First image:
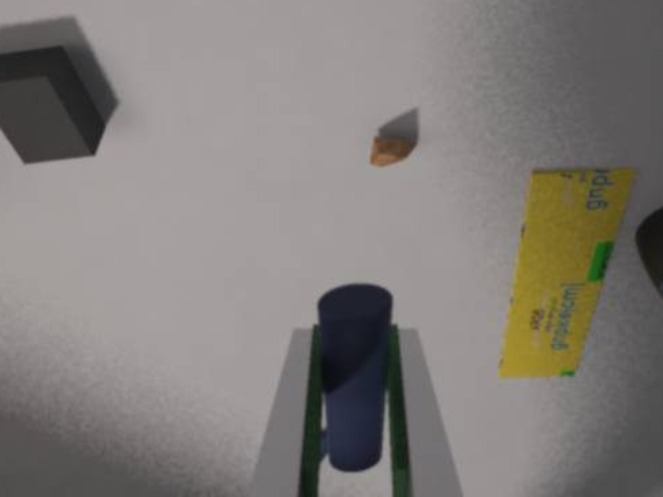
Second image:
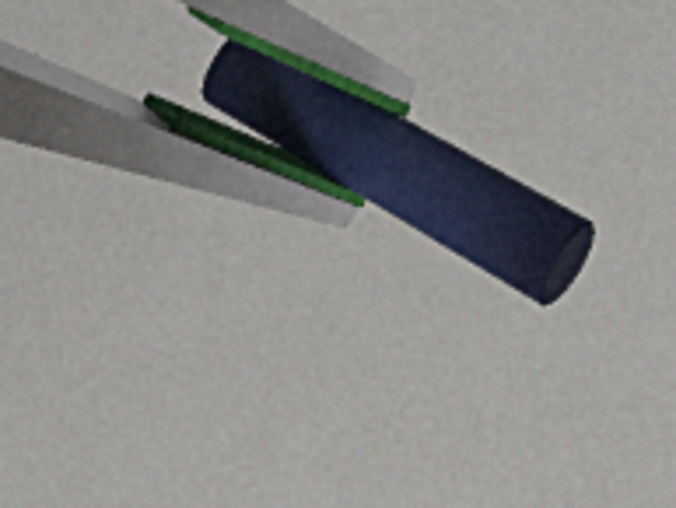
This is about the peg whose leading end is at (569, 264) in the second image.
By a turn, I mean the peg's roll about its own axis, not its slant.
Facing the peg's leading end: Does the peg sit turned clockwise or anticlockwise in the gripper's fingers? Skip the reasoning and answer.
clockwise
